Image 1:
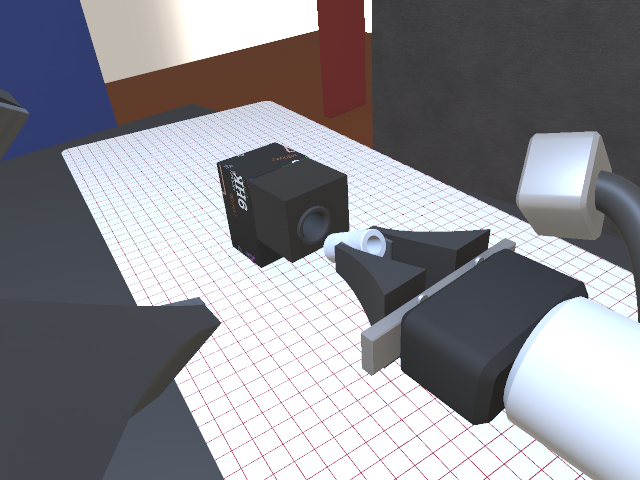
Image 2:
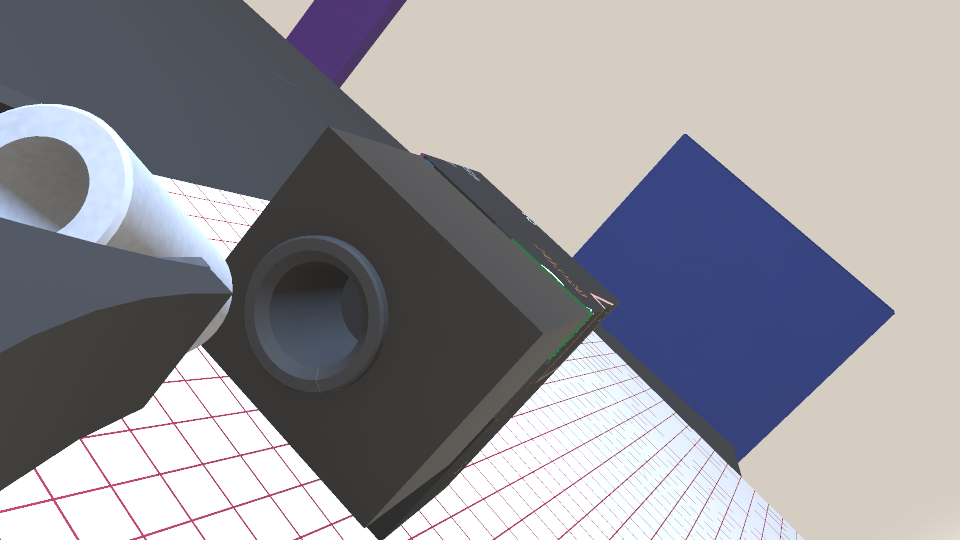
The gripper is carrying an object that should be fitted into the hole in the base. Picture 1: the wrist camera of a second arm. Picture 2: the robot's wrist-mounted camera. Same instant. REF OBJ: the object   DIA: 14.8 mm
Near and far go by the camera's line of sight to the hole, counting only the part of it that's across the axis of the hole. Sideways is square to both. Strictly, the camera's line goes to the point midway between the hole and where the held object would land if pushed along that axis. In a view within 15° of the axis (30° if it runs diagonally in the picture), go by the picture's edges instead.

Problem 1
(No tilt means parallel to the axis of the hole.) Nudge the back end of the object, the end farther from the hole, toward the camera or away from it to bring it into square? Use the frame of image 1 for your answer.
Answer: Away from it

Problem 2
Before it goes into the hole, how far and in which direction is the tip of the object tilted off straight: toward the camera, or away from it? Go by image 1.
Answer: 19° away from the camera

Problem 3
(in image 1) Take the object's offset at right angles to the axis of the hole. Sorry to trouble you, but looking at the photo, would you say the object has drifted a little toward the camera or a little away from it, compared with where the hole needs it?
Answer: toward

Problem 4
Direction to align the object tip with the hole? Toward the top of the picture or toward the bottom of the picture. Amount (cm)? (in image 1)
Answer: up, 0.4 cm

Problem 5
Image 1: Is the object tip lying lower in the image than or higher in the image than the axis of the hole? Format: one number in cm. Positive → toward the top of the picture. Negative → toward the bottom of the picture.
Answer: -0.4

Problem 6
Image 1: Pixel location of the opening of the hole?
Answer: (315, 226)

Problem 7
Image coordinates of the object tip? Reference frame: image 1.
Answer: (335, 248)

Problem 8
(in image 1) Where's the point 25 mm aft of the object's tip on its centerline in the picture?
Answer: (367, 245)

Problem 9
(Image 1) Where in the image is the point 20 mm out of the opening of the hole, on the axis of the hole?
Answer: (340, 240)

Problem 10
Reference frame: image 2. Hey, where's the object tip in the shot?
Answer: (165, 293)

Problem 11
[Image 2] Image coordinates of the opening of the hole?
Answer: (309, 315)

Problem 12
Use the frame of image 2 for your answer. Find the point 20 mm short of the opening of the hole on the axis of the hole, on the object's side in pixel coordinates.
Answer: (218, 328)

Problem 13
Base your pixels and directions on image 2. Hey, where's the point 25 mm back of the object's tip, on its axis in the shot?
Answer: (58, 209)

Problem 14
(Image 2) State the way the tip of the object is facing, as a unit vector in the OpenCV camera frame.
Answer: [-0.04, 0.31, 0.95]

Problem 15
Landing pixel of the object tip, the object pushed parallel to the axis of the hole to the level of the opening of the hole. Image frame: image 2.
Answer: (281, 285)

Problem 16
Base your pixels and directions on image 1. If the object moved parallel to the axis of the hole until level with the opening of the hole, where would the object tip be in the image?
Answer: (306, 230)

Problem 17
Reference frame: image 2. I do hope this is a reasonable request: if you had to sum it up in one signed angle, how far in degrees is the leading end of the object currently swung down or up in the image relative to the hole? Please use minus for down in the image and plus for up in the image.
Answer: -16°

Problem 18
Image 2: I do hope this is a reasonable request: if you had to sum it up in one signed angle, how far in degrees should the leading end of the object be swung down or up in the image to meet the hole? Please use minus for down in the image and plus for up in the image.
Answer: +16°
